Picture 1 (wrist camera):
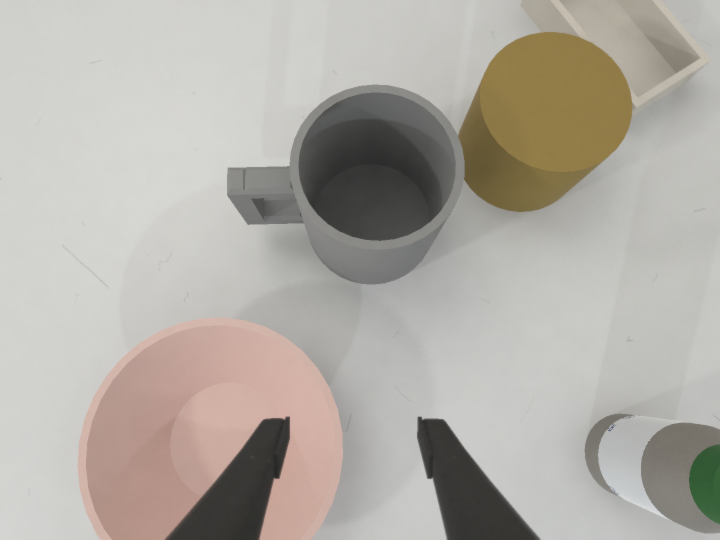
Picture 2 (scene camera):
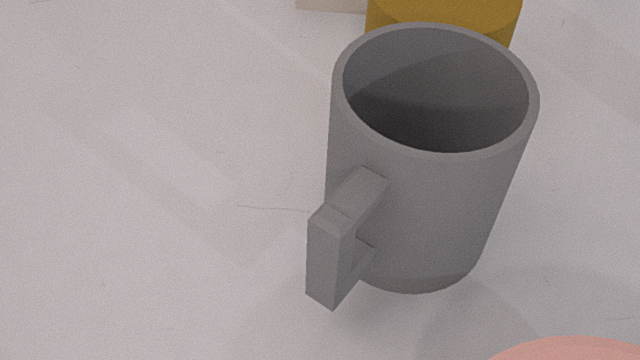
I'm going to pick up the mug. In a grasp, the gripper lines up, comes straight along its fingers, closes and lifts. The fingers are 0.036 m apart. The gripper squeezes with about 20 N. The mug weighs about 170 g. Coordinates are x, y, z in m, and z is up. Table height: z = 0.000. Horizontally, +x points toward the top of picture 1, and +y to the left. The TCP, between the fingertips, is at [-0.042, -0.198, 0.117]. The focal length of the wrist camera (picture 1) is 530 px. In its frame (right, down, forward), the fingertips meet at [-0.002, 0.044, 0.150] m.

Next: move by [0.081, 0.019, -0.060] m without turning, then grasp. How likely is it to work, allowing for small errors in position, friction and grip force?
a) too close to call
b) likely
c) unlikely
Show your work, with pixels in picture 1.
Open fingertips: [266, 214] and [351, 214]
Their height above the table: 0.057 m
Way in: clear.
The fingers overlap it by 0.023 m from their tips.
Width at the pads: 0.010 m
Once gripped, the pads press on it about 10° from head-on.
Weight: about 170 g
Center of mass: [359, 201]
The pads can hold that.
Answer: b

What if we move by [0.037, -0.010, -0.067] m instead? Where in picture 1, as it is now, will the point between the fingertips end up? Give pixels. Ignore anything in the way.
[377, 320]
